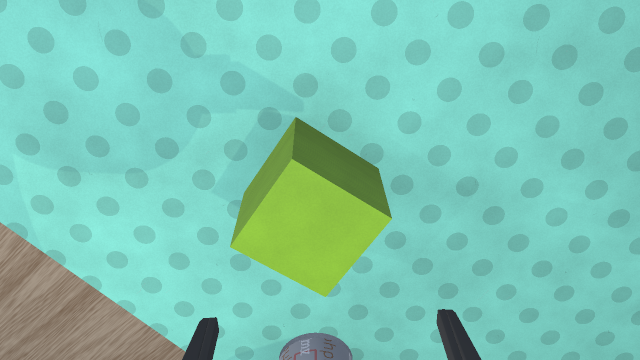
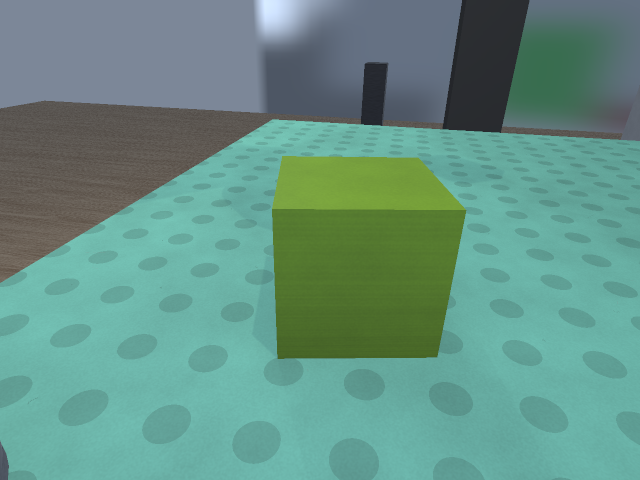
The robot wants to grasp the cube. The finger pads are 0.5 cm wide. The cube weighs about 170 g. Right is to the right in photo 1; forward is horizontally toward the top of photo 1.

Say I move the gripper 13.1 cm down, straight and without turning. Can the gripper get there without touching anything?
Yes
